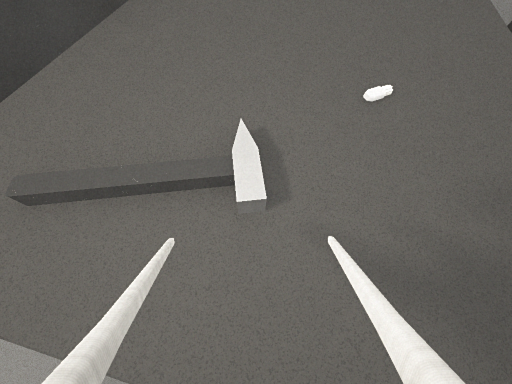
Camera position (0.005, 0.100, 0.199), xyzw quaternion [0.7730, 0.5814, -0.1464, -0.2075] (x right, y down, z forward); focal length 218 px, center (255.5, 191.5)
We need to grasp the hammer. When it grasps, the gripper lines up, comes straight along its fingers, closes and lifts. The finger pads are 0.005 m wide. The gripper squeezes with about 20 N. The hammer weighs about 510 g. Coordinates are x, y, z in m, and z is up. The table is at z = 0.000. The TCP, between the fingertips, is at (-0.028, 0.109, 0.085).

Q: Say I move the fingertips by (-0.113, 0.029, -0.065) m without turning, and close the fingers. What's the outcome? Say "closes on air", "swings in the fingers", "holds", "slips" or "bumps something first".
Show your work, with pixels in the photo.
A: Open fingertips: (210, 150) and (288, 149)
Their height above the table: 0.020 m
Way in: clear.
The fingers overlap it by 0.013 m from their tips.
Width at the pads: 0.026 m
Once gripped, the pads press on it head-on.
Weight: about 510 g
Center of mass: (233, 171)
The pads can hold that.
Answer: holds

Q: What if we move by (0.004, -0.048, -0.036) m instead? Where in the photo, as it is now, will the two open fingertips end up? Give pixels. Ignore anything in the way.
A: (114, 283) and (244, 281)

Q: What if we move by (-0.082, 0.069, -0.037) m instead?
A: (254, 146) and (344, 145)
